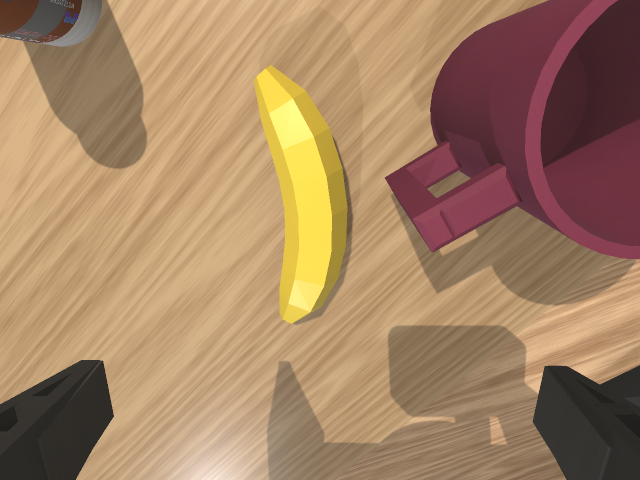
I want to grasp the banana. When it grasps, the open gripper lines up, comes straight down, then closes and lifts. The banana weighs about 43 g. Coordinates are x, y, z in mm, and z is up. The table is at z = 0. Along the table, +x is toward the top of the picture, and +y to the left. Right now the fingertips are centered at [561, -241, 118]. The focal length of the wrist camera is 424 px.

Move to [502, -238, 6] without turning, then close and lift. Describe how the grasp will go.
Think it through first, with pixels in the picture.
Open fingertips: [226, 340] and [409, 342]
Their height above the table: 6 mm
Way in: clear.
Between the pads: nothing. They close 4 mm to the side of it.
Answer: The fingers miss it, and close on air.

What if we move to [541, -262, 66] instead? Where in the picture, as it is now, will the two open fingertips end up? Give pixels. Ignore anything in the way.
[248, 338] and [517, 341]

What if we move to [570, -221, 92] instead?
[75, 300] and [424, 304]

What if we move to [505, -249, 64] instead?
[221, 416] and [467, 419]

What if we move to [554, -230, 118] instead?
[67, 415] and [484, 420]
